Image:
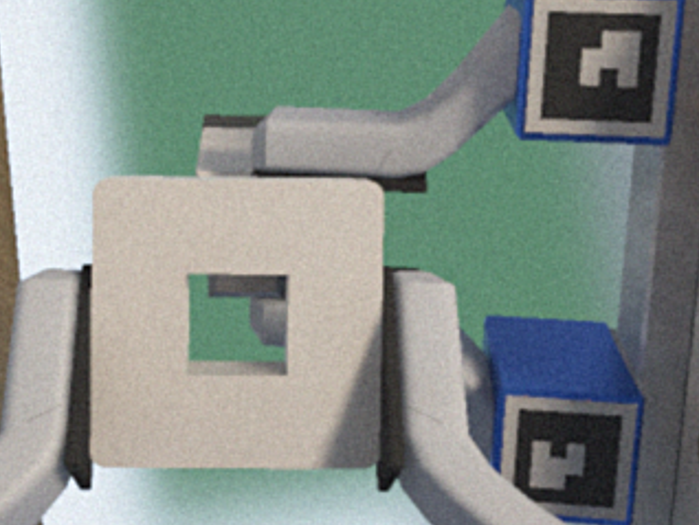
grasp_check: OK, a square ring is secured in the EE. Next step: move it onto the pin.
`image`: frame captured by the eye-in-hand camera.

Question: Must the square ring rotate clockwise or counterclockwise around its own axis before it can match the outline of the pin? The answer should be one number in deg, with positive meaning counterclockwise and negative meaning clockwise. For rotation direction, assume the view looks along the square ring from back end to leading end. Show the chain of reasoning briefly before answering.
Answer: Across its leading end, its midline runs from (99, 312) to (373, 314)
Matched to the pin, that would run from (99, 312) to (373, 314)
So it's rolled about 0°
=> 0
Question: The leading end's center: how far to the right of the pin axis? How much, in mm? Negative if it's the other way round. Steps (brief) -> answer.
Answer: Leading end at (237, 313), pin at (246, 264)
Gap along the axis ≈ 3.9 mm
Pushed straight on, it lands at (237, 301)
Its miss has a component of 9.9 px left
Scale that way ≈ 8.68 px/mm
Offset = 9.9 / 8.68 = 1.1 mm
=> -1.1
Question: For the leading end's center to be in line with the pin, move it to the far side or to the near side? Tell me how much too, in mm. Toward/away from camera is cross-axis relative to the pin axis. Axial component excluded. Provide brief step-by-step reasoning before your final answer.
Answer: Leading end at (237, 313), pin at (246, 264)
Gap along the axis ≈ 3.9 mm
Pushed straight on, it lands at (237, 301)
Its miss has a component of 37.2 px to the far side
Scale that way ≈ 8.24 px/mm
Offset = 37.2 / 8.24 = 4.5 mm
=> 4.5 mm to the near side
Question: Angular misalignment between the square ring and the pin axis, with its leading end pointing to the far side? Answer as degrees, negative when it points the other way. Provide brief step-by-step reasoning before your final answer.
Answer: If it were straight, the square ring would be seen about 21° from end-on
It's seen about 10° from end-on
Its back end leans 21 - 10 = 11° to the near side, so its leading end points to the far side
=> 11
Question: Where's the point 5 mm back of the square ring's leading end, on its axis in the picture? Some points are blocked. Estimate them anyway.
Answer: (237, 321)
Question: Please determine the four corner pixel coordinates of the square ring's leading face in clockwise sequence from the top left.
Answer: (100, 175), (375, 178), (371, 449), (98, 448)
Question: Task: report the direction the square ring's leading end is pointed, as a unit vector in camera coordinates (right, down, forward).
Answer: [-0.03, -0.04, 1.00]
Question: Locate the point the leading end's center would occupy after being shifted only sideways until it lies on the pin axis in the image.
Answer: (247, 275)
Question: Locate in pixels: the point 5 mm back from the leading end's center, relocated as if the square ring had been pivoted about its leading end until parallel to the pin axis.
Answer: (237, 330)
